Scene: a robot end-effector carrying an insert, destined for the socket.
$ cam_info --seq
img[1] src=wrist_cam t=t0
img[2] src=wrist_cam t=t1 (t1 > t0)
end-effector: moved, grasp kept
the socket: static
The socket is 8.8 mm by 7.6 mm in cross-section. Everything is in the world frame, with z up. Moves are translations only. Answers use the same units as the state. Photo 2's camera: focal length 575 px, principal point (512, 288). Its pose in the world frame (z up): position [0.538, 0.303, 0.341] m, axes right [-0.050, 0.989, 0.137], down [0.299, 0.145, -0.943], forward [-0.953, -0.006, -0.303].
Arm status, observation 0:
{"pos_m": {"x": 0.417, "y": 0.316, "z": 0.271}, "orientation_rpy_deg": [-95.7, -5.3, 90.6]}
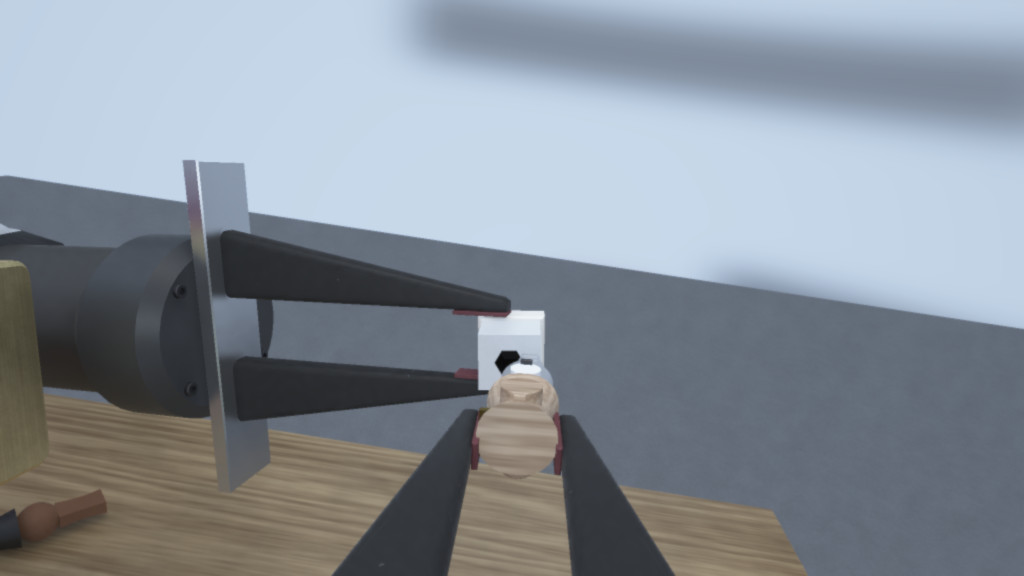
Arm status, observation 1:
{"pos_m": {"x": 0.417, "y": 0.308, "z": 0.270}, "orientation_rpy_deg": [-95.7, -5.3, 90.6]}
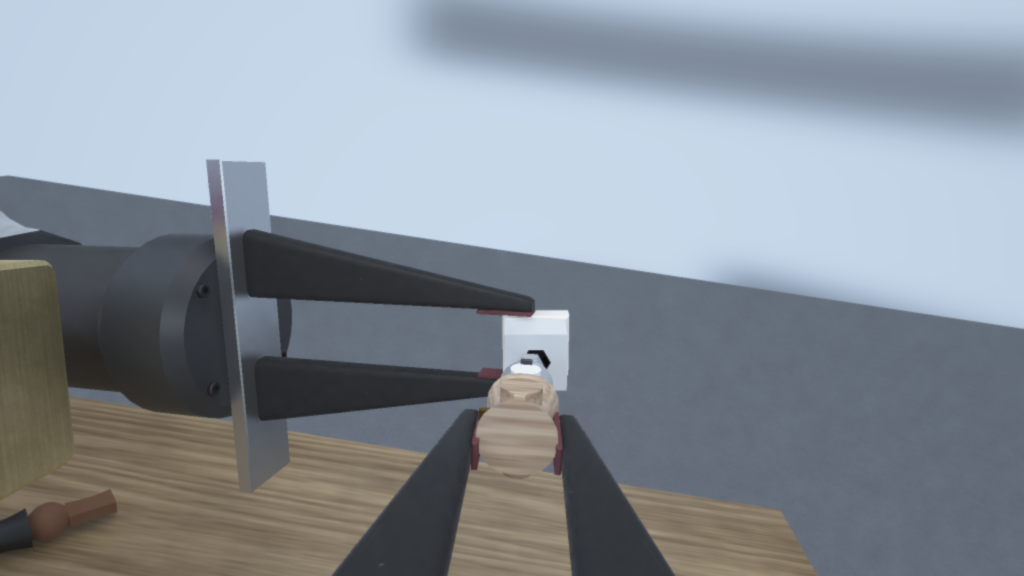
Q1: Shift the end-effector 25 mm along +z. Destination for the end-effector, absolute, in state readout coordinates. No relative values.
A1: {"x": 0.417, "y": 0.308, "z": 0.295}

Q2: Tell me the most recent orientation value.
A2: [-95.7, -5.3, 90.6]

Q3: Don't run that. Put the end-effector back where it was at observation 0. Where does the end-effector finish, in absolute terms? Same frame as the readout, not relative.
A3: {"x": 0.417, "y": 0.316, "z": 0.271}
